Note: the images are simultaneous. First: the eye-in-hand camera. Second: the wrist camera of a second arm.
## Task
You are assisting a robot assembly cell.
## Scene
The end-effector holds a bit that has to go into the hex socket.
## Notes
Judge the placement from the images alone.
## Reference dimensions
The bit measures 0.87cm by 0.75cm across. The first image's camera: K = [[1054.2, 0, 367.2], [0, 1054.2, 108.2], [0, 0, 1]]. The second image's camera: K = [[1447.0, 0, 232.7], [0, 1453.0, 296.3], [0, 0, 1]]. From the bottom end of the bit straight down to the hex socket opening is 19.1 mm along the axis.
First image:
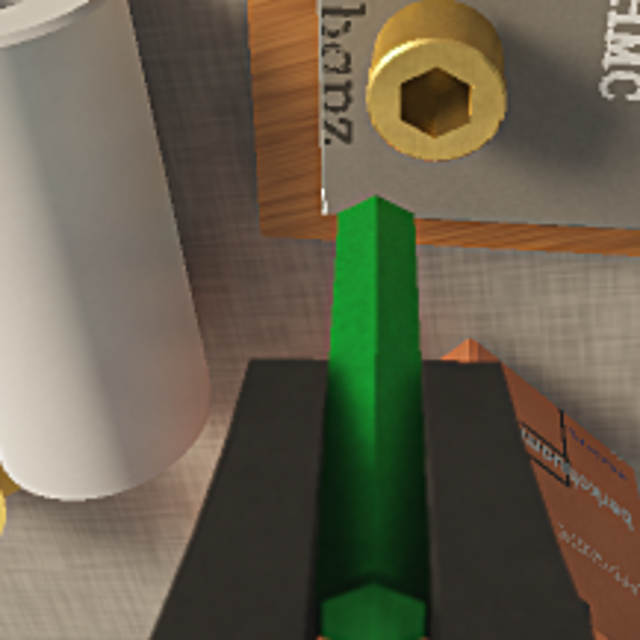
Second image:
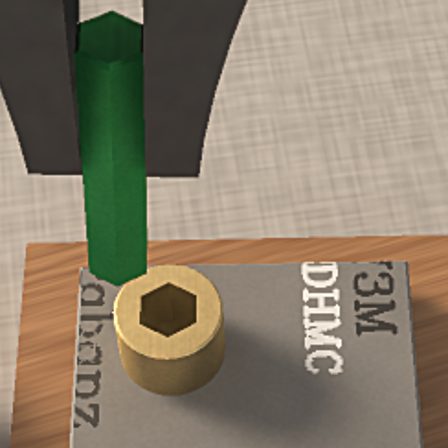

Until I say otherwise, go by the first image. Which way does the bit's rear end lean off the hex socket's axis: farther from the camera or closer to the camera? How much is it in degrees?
0 degrees

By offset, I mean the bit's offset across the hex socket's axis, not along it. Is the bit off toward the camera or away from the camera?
away from the camera

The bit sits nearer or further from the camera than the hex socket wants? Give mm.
Further, 4.4 mm.

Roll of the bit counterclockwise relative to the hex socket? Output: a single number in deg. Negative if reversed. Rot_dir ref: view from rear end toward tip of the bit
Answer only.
0

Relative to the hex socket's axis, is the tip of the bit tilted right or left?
Left

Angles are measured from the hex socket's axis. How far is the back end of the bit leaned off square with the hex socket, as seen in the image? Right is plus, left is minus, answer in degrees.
4°

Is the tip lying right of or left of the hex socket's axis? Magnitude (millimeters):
Left, 5.0 mm

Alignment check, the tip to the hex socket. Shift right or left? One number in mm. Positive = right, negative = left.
5.0

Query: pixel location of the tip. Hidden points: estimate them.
(376, 228)

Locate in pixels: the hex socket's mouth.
(435, 103)

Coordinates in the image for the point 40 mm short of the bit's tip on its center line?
(373, 574)

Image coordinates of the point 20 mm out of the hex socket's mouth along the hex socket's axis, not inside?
(429, 201)

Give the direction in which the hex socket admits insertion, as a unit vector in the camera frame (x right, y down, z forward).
[0.08, -0.48, 0.87]

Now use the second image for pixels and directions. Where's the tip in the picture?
(118, 261)

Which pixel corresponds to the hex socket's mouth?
(168, 309)

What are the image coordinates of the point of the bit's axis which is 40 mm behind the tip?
(111, 58)

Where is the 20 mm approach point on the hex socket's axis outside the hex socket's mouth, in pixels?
(158, 231)

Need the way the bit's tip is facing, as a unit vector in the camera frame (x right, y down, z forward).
[-0.05, 0.53, 0.85]

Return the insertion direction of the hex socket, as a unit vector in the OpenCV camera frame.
[0.03, 0.53, 0.85]

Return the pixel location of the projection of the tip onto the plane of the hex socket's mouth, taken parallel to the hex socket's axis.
(130, 334)

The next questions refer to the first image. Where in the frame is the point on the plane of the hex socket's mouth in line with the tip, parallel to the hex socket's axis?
(389, 132)

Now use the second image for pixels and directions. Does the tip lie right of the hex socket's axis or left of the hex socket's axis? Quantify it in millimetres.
Left, 5.8 mm

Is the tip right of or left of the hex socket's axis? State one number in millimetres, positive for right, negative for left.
-5.8
